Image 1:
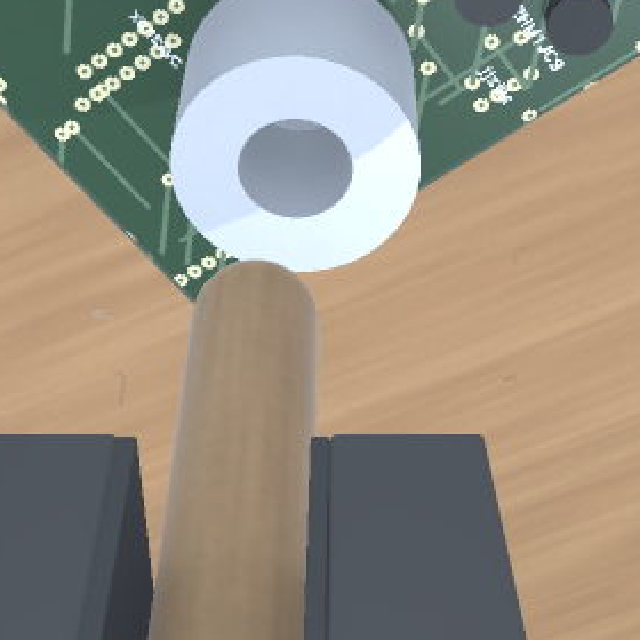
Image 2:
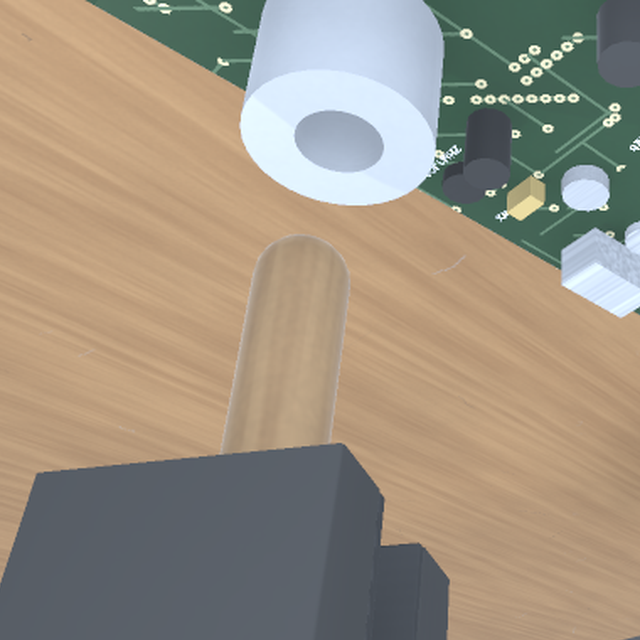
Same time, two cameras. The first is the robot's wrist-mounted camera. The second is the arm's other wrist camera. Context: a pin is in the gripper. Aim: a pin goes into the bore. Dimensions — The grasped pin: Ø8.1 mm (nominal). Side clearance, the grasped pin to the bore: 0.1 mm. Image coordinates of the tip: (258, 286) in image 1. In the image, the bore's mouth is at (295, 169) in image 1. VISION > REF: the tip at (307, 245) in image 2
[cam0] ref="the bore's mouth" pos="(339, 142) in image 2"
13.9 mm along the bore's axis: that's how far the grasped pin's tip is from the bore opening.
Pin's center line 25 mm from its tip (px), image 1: (236, 565)
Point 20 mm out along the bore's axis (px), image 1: (286, 336)
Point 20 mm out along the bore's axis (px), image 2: (314, 314)
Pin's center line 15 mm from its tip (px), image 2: (284, 392)
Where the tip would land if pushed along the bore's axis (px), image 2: (325, 128)
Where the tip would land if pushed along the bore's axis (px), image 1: (267, 175)
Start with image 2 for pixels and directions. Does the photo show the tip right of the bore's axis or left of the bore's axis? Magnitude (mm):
Left, 1.4 mm
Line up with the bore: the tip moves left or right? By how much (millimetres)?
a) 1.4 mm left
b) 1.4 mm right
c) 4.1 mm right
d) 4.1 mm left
b
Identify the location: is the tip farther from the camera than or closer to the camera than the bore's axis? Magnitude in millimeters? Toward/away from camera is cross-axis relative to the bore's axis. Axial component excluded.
Closer, 1.6 mm
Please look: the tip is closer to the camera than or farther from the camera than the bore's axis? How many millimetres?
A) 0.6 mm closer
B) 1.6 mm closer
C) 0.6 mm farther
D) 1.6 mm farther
B
